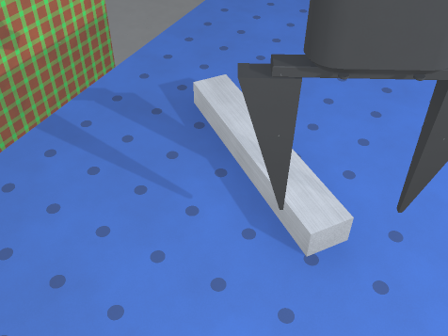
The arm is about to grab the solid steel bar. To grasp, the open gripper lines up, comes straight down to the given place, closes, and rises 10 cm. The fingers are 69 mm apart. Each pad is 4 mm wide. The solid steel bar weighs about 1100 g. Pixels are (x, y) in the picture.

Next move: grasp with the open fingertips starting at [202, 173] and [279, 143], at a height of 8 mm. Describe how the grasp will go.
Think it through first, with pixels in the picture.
Way in: clear.
The fingers overlap it by 14 mm from their tips.
Width at the pads: 32 mm
Once gripped, the pads press on it head-on.
Weight: about 1100 g
Center of mass: [259, 149], 1 mm horizontally from the middle of where it's gripped
The pads can hold that.
Answer: It's held firmly, and lifts cleanly.
